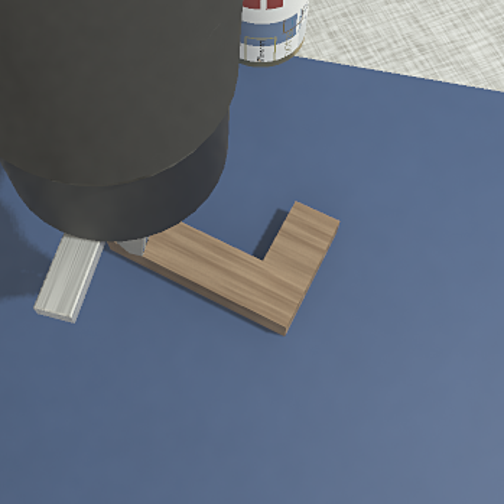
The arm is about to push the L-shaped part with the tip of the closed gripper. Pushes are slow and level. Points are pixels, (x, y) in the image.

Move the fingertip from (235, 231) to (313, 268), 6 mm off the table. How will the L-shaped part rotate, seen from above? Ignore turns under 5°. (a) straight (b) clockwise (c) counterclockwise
b
